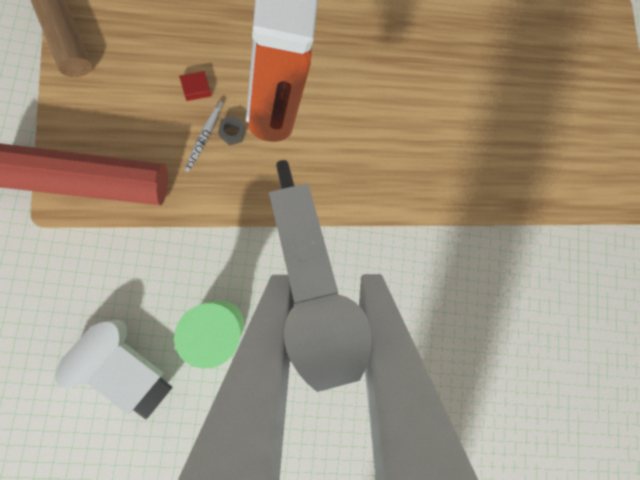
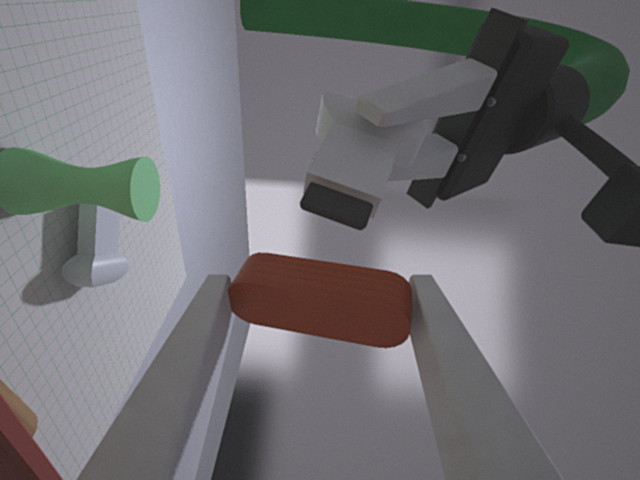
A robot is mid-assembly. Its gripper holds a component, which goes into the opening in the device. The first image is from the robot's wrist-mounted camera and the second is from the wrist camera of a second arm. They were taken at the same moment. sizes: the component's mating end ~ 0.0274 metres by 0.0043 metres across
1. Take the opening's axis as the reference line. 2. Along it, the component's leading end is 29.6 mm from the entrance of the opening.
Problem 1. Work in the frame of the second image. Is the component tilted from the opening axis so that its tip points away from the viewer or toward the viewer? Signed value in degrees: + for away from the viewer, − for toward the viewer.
16
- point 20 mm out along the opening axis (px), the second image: (329, 239)
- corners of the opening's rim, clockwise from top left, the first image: (277, 80), (292, 83), (281, 130), (269, 128)
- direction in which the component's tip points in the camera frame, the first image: [-0.25, -0.90, 0.36]
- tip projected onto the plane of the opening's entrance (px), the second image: (312, 264)
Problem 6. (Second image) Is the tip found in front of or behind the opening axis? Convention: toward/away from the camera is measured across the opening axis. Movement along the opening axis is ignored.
in front
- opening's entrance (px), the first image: (279, 107)
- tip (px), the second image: (331, 216)
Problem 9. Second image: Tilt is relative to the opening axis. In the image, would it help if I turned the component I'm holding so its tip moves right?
Yes
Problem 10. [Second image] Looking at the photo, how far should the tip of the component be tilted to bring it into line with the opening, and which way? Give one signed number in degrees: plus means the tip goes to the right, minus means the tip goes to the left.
2°
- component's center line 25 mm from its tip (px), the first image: (301, 244)
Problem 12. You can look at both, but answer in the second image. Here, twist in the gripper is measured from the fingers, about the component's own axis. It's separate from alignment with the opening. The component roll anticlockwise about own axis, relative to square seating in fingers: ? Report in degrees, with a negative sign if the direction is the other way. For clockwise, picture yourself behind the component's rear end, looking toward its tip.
-1
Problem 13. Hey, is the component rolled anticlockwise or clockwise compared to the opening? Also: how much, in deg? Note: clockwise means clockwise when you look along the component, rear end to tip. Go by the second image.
13° anticlockwise
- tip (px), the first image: (285, 180)
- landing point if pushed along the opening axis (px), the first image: (289, 111)
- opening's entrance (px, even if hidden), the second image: (316, 274)
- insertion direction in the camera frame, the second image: [-0.23, 0.57, -0.79]
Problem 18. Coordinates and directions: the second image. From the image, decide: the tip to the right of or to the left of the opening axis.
left
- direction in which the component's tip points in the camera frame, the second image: [-0.32, 0.74, -0.60]
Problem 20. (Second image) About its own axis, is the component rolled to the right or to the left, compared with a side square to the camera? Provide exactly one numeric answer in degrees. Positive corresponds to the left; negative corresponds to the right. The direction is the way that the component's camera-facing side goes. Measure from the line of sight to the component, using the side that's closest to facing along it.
5
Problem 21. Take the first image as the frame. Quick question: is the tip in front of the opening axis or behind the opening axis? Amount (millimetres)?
2 mm behind
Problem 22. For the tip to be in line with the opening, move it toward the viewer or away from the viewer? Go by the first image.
toward
